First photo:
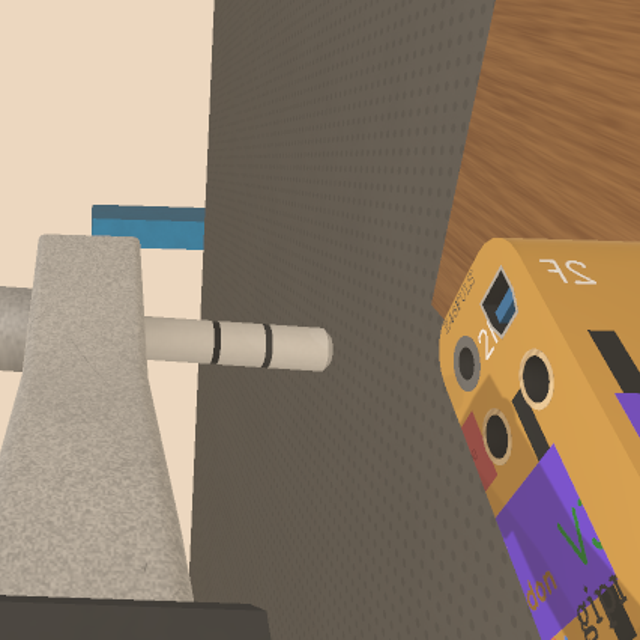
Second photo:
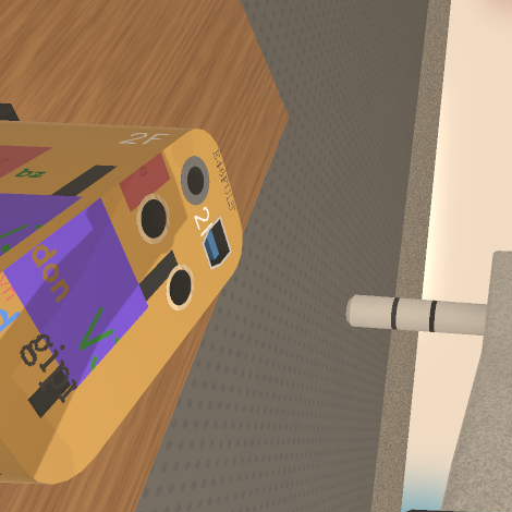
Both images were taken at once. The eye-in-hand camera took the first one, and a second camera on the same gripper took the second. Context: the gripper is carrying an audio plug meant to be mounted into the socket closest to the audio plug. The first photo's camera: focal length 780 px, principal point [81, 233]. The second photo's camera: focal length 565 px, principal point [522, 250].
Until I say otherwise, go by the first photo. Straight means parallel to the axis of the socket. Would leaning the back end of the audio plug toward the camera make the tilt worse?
Yes
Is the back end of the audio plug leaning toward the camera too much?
Yes
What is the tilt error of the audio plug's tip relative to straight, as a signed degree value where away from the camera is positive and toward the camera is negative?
+2°
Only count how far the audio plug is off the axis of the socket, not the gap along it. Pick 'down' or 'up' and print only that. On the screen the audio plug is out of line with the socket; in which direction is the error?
up
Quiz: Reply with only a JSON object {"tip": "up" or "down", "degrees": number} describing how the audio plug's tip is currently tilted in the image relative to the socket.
{"tip": "down", "degrees": 2}
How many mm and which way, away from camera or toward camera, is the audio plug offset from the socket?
3 mm toward the camera.
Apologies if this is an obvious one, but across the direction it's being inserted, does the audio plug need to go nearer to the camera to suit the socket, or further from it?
further
